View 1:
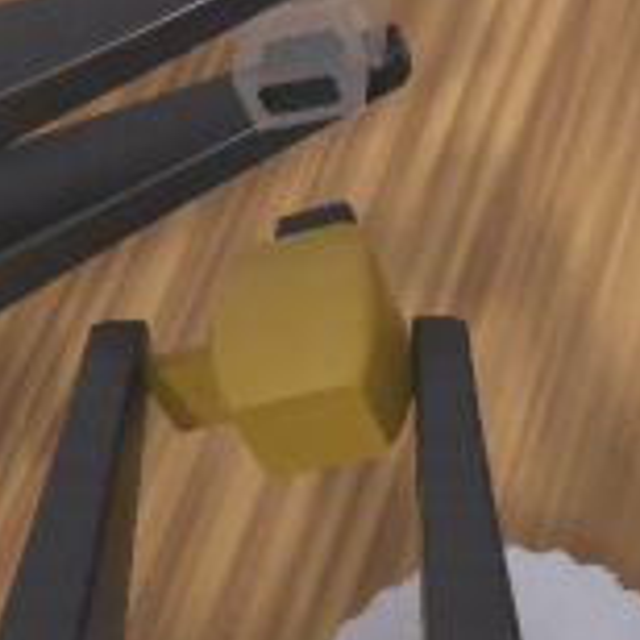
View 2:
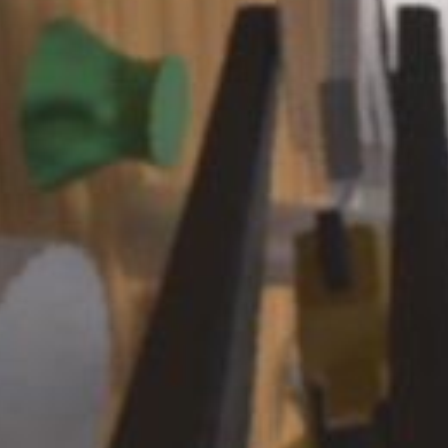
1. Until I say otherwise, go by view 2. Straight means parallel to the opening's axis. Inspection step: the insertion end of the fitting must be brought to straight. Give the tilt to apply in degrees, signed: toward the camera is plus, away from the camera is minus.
-5°
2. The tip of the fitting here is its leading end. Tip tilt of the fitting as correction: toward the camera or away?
As correction, the tip should be tilted 5° away from the camera.
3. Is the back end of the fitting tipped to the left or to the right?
right
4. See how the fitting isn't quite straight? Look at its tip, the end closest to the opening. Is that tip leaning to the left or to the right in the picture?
Left
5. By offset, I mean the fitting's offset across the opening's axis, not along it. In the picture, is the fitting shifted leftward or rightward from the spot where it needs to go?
It's shifted leftward.
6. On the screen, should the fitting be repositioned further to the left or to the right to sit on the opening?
It should be repositioned further to the right.
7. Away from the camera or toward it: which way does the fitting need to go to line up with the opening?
toward
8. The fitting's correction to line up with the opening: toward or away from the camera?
Toward
